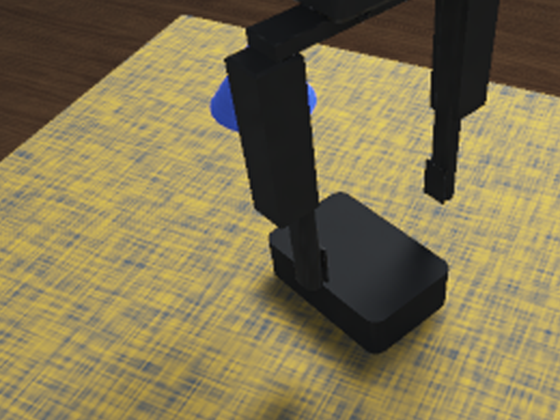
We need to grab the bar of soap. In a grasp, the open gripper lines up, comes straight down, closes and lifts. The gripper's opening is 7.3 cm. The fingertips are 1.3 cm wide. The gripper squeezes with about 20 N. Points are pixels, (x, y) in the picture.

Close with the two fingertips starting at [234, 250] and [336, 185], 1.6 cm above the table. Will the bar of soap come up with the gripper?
No.
